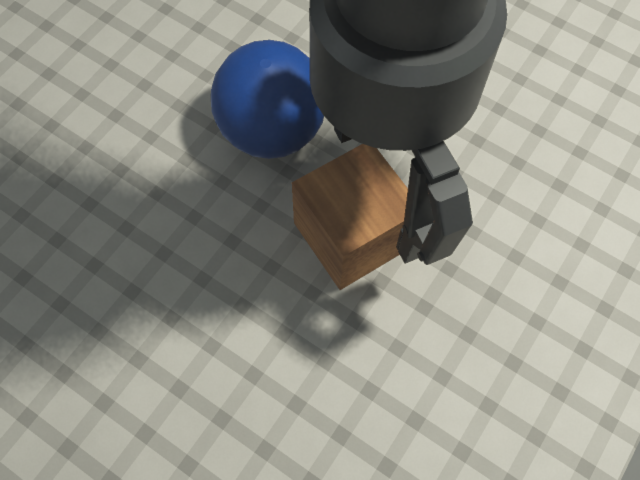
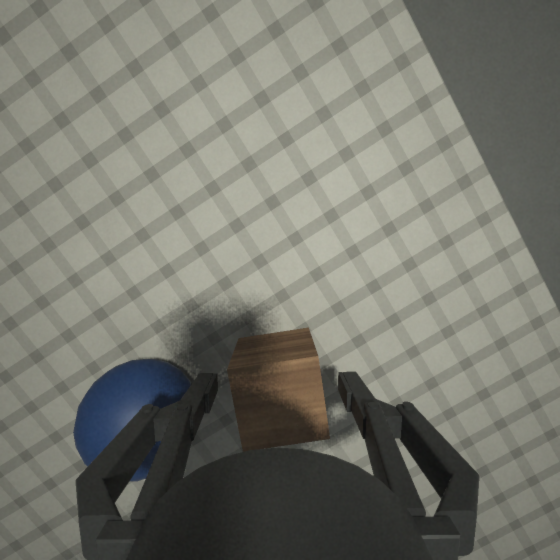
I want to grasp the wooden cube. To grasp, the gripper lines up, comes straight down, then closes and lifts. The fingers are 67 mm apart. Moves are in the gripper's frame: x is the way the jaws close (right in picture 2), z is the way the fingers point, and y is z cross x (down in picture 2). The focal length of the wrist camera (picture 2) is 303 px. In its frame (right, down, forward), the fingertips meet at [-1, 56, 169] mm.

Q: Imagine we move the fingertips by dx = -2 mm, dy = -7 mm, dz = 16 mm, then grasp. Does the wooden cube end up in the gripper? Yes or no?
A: Yes

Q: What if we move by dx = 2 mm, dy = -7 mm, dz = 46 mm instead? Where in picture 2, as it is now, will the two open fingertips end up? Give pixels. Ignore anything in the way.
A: [233, 340] and [328, 339]

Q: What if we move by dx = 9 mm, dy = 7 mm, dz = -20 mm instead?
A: [229, 413] and [364, 412]

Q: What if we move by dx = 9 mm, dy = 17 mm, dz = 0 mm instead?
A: [234, 410] and [352, 408]

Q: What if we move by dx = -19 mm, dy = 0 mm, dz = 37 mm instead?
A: [200, 355] and [299, 354]

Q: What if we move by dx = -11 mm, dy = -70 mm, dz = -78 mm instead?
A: [110, 278] and [362, 276]

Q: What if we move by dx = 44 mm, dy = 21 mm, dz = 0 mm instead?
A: [296, 415] and [413, 413]

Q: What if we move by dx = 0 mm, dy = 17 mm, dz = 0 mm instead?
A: [218, 410] and [337, 408]

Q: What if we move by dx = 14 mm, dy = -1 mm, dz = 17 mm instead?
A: [245, 366] and [354, 365]
